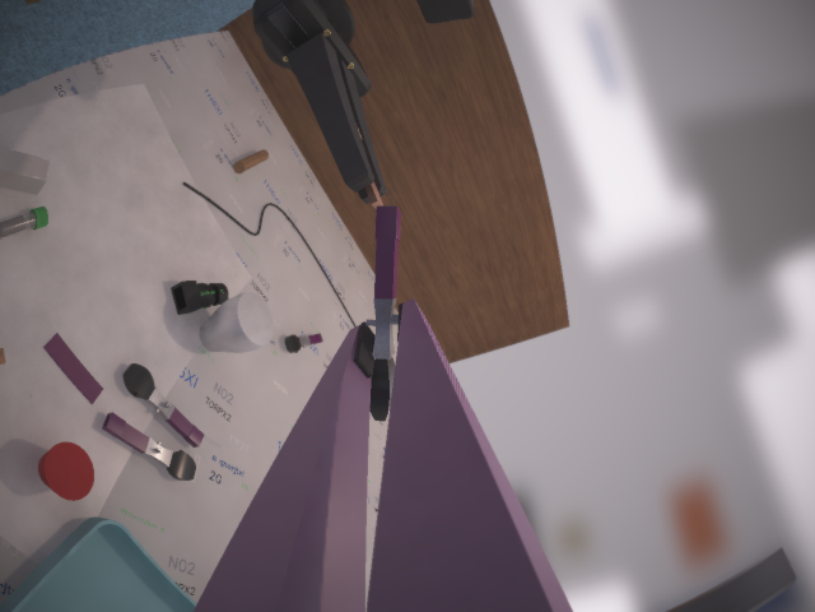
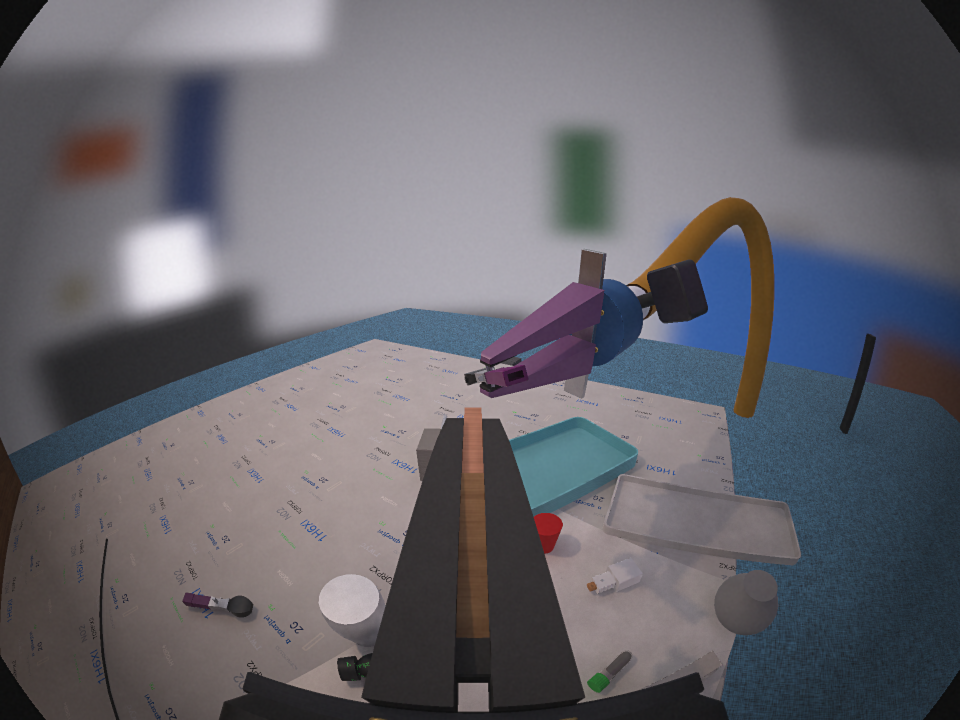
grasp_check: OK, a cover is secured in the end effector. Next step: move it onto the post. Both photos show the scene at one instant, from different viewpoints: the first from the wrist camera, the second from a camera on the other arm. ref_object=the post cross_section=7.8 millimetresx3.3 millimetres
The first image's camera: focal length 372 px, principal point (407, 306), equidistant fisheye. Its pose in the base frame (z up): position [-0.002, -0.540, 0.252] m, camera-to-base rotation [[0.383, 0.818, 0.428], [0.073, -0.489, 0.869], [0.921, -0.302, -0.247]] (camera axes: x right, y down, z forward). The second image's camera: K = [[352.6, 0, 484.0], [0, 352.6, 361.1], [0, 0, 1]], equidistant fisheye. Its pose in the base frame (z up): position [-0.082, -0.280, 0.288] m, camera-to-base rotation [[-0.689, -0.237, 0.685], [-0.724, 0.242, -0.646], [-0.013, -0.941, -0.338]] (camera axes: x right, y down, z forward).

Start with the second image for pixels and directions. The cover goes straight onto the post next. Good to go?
No. Tilt the cover's rear end 17° right and 26° to the near side, pivoting on its leading end. Turn it 13° counterclockwise, as seen from its rear end. Move the cover 22 mm left and 6 mm to the far side. Then slide it straight on.

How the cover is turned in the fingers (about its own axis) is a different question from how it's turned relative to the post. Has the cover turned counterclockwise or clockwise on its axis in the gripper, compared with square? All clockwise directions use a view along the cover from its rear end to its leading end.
Clockwise
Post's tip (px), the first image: (377, 206)
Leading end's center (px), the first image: (389, 208)
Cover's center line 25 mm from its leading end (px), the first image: (386, 273)
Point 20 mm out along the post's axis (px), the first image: (391, 242)
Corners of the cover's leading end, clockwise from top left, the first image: (376, 205), (397, 205), (401, 211), (381, 211)
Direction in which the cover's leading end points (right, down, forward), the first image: [0.04, -1.00, -0.08]
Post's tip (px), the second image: (473, 410)
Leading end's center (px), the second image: (515, 375)
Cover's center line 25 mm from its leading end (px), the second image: (500, 375)
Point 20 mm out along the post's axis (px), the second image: (473, 388)
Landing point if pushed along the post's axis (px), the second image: (519, 394)
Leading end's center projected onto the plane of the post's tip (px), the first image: (375, 175)

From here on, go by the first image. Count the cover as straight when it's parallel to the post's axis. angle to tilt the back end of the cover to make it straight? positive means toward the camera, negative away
+21°

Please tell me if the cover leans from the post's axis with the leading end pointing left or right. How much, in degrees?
Right, 23°

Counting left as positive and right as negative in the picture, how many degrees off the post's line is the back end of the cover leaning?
23°
